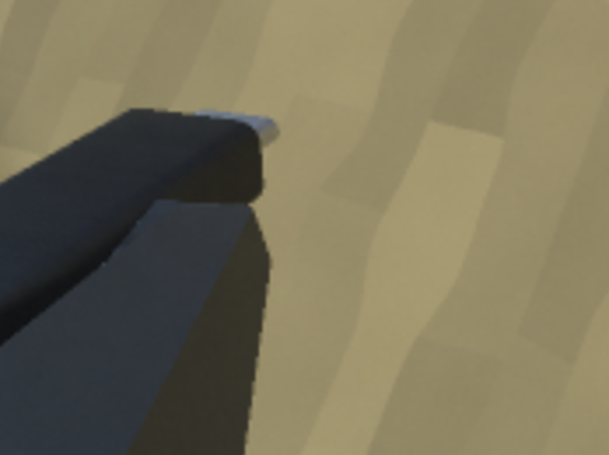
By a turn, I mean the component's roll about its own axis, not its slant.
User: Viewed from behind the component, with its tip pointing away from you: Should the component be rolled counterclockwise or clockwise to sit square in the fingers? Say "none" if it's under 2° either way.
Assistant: counterclockwise
